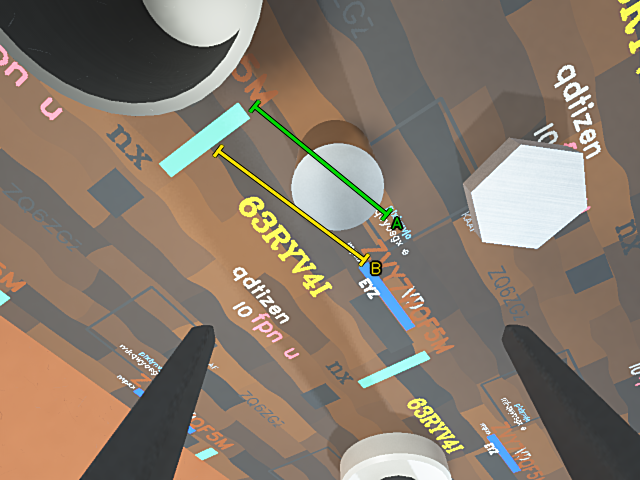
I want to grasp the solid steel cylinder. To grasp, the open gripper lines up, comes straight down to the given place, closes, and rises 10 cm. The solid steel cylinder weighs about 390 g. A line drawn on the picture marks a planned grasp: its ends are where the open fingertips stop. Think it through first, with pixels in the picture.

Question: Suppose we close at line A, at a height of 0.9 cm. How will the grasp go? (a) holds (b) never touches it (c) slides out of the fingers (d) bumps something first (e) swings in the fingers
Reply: Open fingertips: (254, 106) and (386, 214)
Way in: a finger hits the cup at (192, 102).
Answer: d
